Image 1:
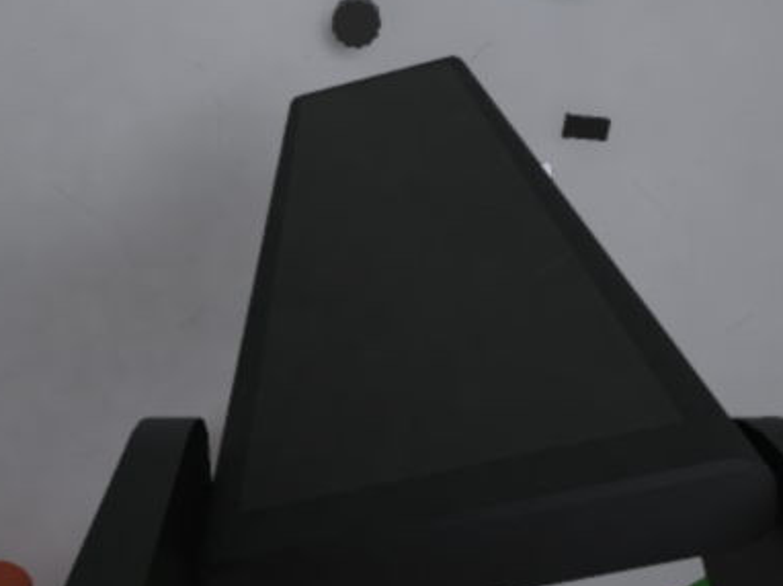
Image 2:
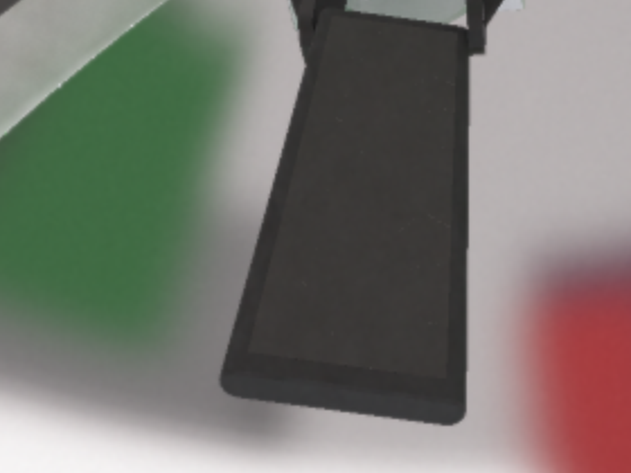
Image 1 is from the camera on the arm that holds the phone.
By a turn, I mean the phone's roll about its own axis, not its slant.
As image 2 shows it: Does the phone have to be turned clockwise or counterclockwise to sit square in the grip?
Counterclockwise
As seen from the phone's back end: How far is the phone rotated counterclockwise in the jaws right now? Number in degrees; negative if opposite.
15
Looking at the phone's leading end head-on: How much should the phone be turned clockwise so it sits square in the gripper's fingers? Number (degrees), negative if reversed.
-15
